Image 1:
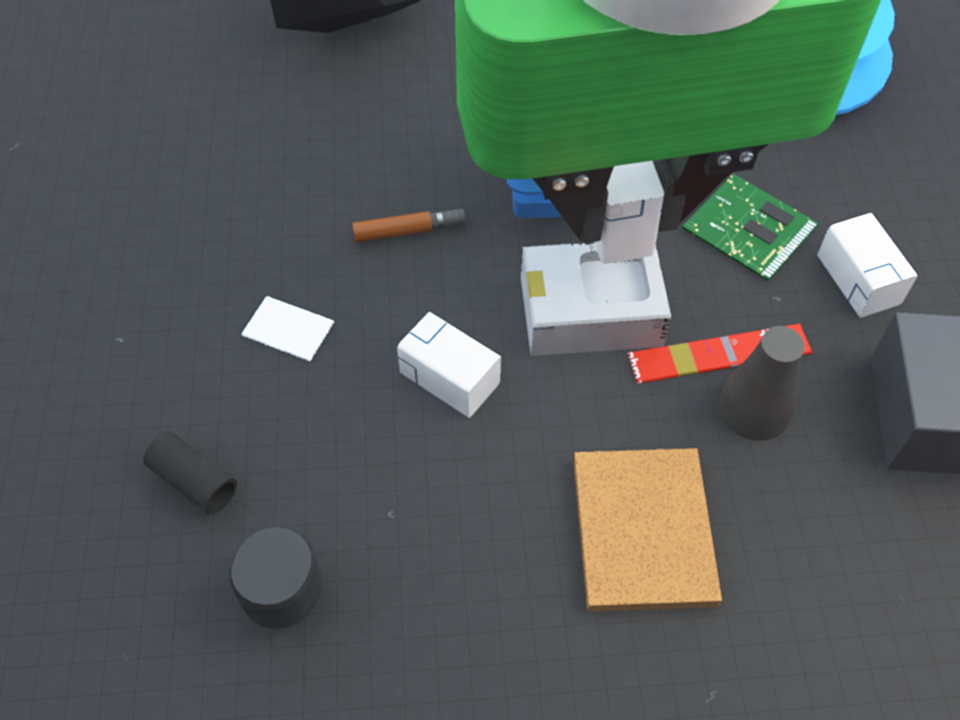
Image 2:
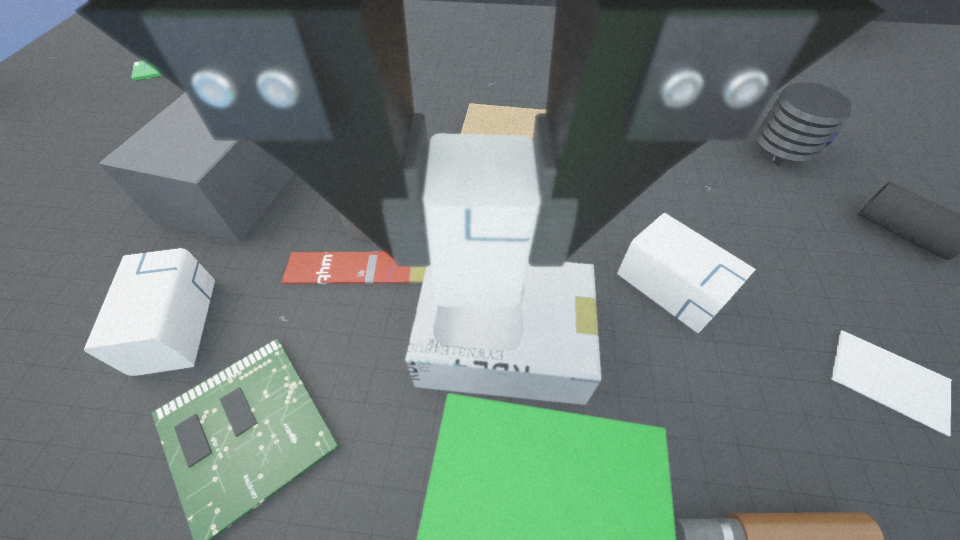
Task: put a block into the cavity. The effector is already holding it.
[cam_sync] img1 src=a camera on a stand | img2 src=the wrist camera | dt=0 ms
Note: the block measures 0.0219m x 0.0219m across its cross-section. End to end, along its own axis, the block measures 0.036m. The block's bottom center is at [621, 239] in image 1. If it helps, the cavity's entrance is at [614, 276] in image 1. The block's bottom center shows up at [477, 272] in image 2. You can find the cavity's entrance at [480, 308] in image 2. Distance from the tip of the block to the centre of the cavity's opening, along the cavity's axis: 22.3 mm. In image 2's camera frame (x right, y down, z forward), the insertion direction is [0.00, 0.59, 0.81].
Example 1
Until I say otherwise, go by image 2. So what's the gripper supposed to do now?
Roll the block 6.1° clockwise, as seen from its top. Then push it straight in.
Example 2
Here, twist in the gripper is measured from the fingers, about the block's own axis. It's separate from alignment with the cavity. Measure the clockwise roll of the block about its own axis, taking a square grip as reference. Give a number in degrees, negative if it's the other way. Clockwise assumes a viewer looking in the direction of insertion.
0.0
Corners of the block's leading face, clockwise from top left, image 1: [588, 223], [640, 214], [655, 255], [601, 264]
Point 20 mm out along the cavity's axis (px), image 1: [619, 246]
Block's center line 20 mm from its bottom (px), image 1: [625, 206]
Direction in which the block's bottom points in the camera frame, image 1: [0.03, 0.53, 0.85]
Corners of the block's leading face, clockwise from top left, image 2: [439, 240], [515, 241], [519, 307], [434, 306]
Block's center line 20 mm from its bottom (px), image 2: [479, 222]
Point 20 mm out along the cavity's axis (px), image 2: [480, 271]
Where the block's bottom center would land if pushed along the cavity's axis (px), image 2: [477, 313]
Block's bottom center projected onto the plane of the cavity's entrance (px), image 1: [615, 272]
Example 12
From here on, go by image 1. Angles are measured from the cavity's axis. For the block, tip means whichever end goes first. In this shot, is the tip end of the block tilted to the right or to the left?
It's tilted to the right.
